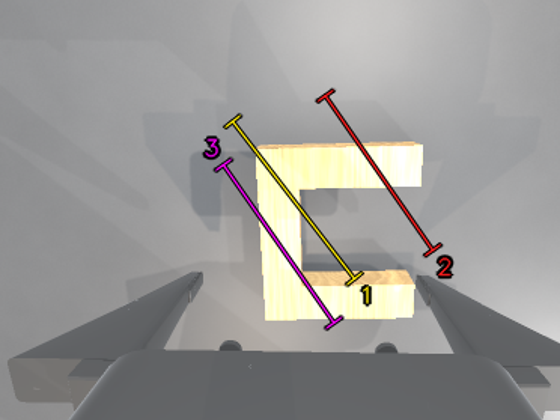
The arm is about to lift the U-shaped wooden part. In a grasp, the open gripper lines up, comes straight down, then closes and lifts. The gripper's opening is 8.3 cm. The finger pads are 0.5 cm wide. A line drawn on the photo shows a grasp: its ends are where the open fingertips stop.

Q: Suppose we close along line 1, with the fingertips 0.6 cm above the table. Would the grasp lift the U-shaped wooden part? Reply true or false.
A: false
